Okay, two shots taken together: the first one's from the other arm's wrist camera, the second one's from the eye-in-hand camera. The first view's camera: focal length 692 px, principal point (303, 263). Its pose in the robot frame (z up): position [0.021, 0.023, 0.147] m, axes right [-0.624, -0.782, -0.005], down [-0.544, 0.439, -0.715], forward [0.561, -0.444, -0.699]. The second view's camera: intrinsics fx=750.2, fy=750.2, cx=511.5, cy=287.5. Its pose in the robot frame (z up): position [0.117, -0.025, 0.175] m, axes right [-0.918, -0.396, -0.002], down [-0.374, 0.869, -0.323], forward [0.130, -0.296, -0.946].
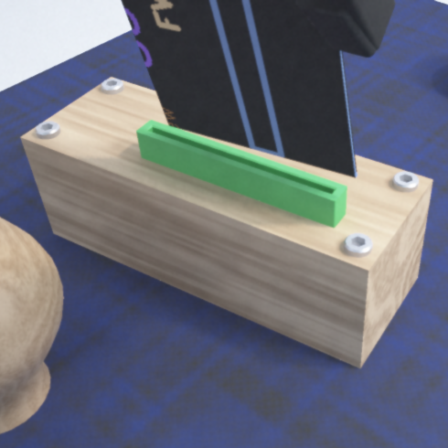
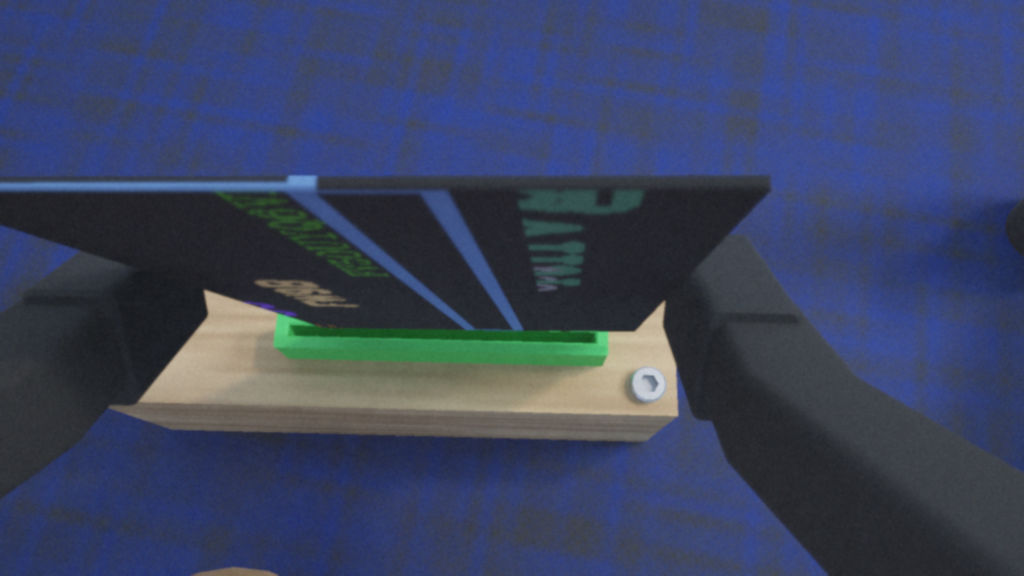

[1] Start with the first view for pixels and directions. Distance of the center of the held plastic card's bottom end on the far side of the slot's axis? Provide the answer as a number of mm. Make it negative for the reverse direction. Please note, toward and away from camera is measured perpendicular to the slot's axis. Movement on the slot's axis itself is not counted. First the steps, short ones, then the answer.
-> The first view: tip at (257, 149), slot at (236, 157)
The second view: tip at (476, 327), slot at (441, 333)
Let g be the gap along the axis, d the offset away from the first view's camera, and s the offset to the right in the first view
s ≈ 5.3 mm
In the first view it looks 1.5 mm out along the axis: 0.82 g + 0.58 d - 0.01 s = 1.5
In the second view it looks -1.0 mm out along the axis: 0.28 g + 0.93 d + 0.23 s = -1.0
Solving: g = 4.6 mm, d = -3.8 mm
Final answer: -3.8
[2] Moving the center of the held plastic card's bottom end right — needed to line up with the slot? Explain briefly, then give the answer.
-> Tip at (257, 149), slot at (236, 157)
Gap along the axis ≈ 4.6 mm
Pushed straight in, it lands at (258, 165)
Its miss has a component of 21.3 px right
Scale that way ≈ 4.01 px/mm
Offset = 21.3 / 4.01 = 5.3 mm
Final answer: no
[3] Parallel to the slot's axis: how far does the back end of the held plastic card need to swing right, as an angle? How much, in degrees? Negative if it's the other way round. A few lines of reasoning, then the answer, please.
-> Tip at (257, 149)
30 mm back along its center line: (229, 43)
If it were straight, that would be at (250, 33)
The difference has a component of 21.6 px left
At about 4.74 px/mm, that's 21.6 / 4.74 = 4.6 mm
Its back end leans asin(4.6 / 30) = 9° that way, so its tip points right
Final answer: 9
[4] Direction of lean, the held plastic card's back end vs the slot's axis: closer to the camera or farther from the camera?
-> closer
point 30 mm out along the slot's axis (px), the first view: (226, 45)
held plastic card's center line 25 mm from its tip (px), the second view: (456, 309)
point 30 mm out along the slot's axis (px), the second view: (422, 277)
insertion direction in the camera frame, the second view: [0.00, 0.32, 0.95]
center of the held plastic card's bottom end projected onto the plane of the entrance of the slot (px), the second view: (478, 334)
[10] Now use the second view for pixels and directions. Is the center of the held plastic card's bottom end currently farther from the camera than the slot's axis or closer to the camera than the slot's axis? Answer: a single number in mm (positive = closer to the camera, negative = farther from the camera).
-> 1.9
